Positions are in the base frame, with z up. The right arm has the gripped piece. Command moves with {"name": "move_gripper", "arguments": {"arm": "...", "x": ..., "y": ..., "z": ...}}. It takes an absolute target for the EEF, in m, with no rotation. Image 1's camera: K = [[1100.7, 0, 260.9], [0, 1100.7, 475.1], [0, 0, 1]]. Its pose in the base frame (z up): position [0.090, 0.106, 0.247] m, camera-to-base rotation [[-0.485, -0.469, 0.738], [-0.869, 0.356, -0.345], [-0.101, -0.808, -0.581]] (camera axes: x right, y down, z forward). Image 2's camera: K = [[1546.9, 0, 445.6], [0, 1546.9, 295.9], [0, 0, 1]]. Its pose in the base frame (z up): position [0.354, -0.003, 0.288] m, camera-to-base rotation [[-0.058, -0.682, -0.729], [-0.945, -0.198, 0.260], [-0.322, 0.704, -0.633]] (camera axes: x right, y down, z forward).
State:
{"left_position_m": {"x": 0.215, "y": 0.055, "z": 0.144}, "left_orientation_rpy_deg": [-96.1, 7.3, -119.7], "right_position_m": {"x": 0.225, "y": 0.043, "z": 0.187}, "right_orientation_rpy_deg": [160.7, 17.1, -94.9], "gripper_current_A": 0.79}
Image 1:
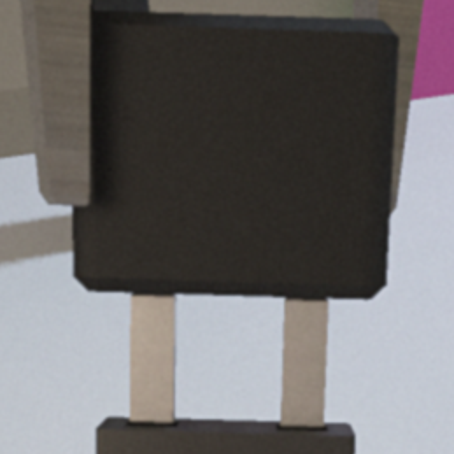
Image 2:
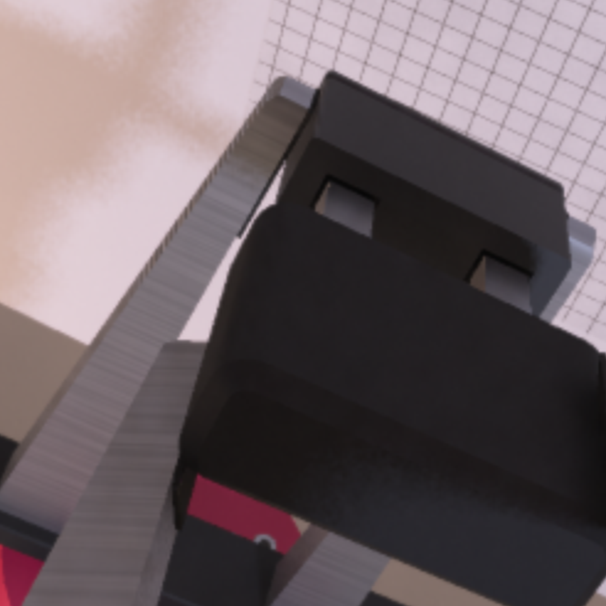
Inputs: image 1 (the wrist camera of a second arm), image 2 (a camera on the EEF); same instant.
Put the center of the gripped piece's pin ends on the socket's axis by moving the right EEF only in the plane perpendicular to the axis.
{"name": "move_gripper", "arguments": {"arm": "right", "x": 0.225, "y": 0.043, "z": 0.187}}
